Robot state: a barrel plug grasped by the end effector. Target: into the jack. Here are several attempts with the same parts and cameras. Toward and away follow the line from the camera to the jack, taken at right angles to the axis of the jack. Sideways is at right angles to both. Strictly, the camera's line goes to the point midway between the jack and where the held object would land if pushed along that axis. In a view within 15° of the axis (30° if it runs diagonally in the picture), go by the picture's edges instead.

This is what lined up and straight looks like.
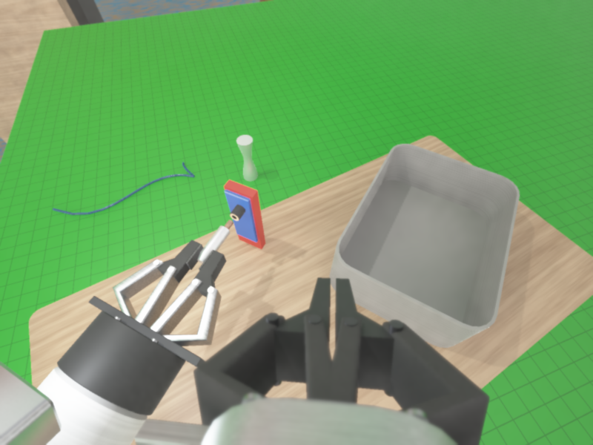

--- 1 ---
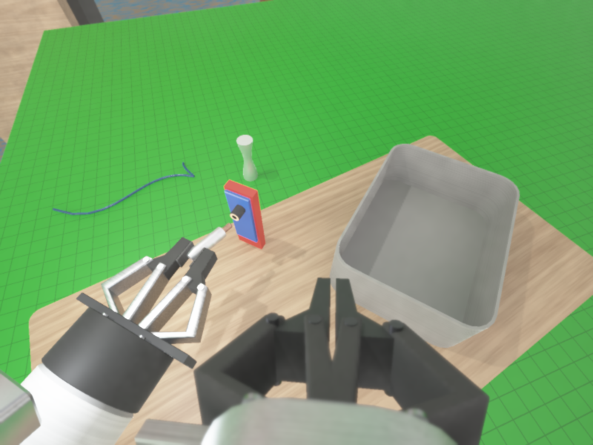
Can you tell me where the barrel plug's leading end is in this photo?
(230, 224)

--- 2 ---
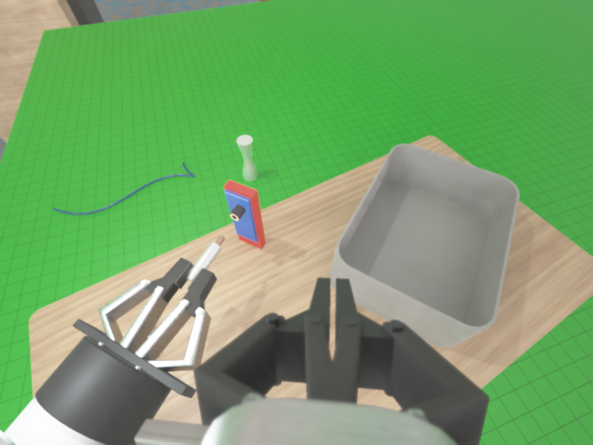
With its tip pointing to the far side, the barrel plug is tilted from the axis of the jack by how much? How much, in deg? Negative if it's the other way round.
0
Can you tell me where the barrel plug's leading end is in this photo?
(222, 236)

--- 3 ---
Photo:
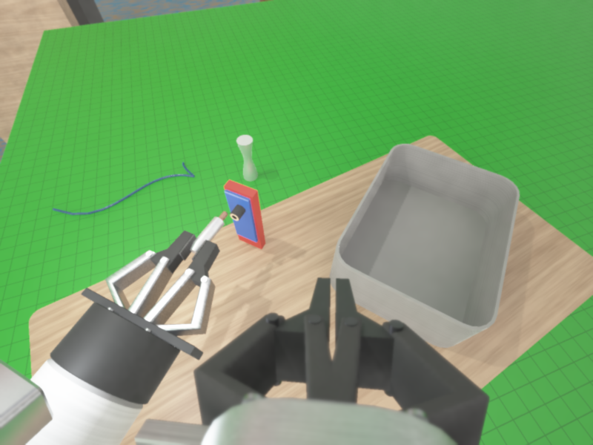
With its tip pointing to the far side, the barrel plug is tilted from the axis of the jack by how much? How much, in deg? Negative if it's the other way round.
0
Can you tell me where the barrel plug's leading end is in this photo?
(226, 212)

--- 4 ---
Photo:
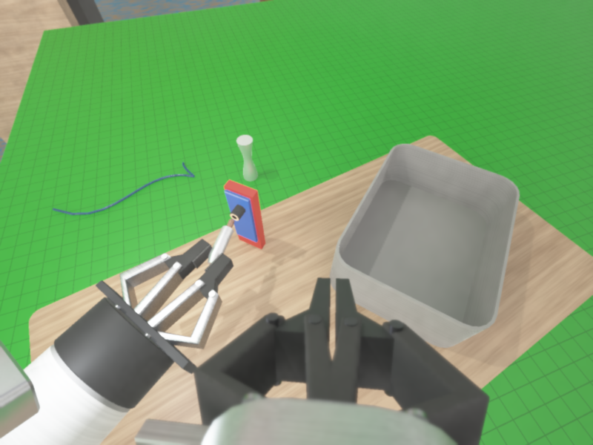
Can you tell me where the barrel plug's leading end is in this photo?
(232, 220)

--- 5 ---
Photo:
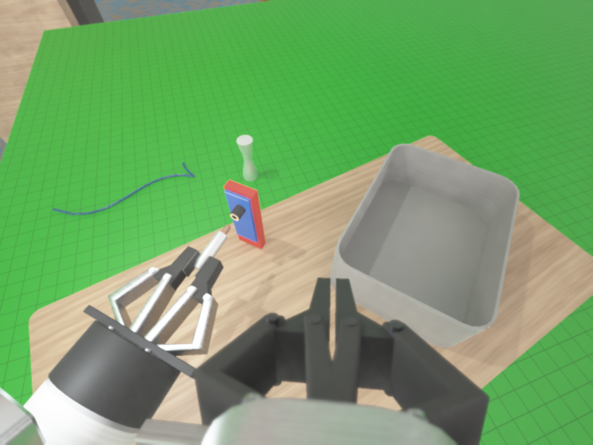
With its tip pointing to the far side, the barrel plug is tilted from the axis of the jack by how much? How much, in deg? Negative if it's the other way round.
-2
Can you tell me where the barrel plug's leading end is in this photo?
(228, 225)

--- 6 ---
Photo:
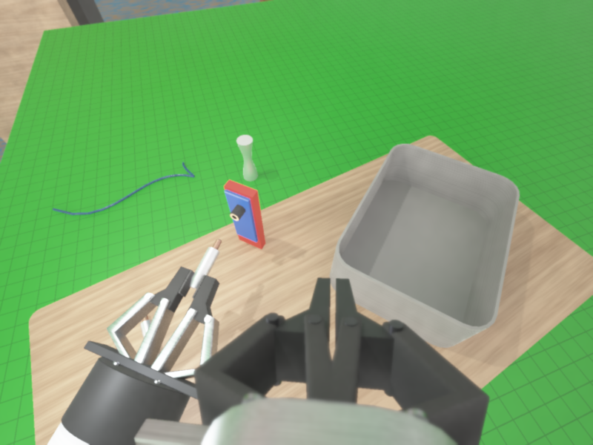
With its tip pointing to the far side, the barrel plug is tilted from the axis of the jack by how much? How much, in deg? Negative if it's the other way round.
-2
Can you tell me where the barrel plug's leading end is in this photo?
(219, 239)

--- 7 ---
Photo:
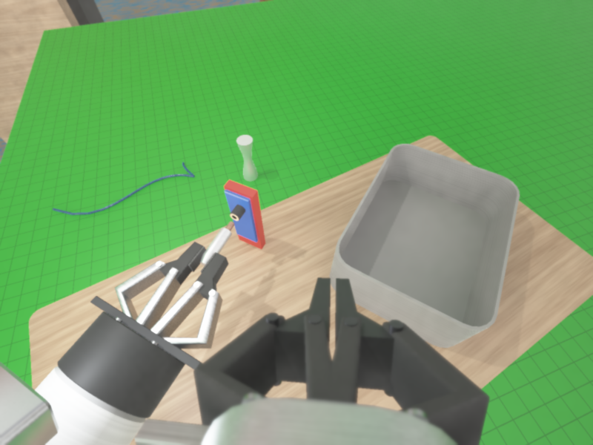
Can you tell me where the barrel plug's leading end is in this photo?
(232, 222)
